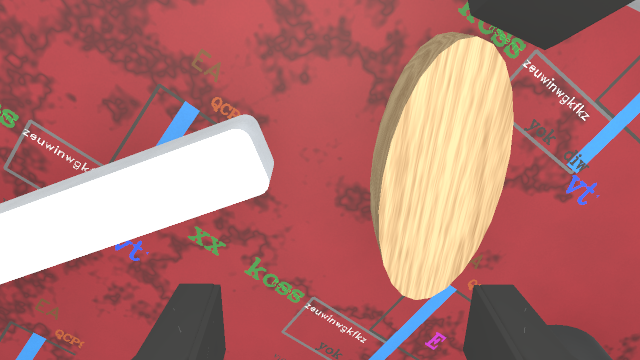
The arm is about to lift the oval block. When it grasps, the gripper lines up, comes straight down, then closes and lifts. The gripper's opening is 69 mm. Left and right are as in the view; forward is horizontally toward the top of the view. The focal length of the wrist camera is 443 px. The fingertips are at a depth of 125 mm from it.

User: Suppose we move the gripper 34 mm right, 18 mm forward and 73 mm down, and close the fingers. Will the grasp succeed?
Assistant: Yes

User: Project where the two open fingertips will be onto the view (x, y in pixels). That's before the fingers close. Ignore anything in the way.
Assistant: [333, 166] and [496, 167]

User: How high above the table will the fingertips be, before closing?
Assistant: 13 mm
